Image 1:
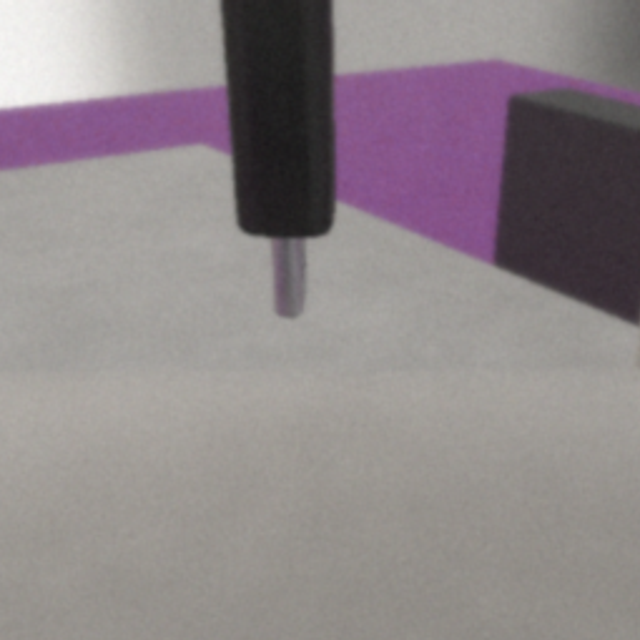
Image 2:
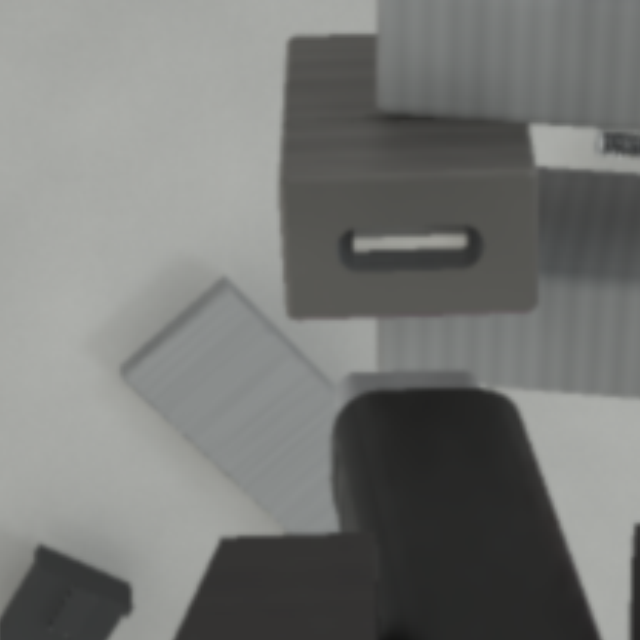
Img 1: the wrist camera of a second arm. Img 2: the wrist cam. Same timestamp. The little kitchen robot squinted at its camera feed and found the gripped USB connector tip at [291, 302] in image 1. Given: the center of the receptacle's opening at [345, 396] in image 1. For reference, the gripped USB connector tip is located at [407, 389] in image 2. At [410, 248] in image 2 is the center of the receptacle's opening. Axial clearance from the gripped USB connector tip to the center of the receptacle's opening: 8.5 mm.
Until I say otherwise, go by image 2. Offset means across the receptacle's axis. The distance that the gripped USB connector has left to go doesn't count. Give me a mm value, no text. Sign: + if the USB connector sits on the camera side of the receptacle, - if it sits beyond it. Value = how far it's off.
-4.6

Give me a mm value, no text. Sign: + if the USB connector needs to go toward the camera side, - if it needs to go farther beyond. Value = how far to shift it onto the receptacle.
4.6

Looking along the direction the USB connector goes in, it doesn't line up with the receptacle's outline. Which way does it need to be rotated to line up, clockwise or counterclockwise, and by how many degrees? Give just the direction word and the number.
counterclockwise 5

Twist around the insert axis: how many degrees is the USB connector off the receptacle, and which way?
5°, clockwise

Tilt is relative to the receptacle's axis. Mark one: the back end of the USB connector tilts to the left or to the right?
right

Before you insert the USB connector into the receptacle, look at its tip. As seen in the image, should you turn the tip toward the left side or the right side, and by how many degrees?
The right side, 6 degrees
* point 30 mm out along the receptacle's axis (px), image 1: [339, 21]
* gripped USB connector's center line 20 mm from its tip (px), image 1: [280, 44]
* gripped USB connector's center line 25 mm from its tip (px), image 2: [476, 633]
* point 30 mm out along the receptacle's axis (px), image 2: [424, 516]
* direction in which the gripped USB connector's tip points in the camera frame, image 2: [-0.14, -0.57, 0.81]
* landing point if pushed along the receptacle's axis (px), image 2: [404, 321]
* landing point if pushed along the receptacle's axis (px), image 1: [295, 395]
